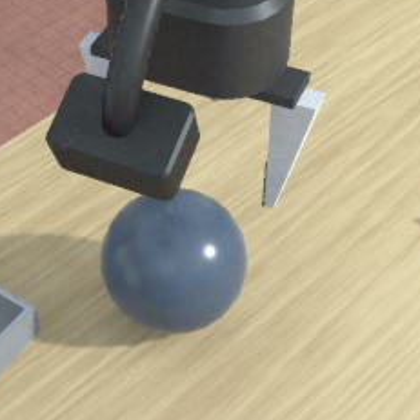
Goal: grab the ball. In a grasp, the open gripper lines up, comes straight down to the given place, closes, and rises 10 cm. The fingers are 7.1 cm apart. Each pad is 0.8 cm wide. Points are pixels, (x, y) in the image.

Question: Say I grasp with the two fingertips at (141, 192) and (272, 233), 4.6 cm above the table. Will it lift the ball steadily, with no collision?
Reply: No
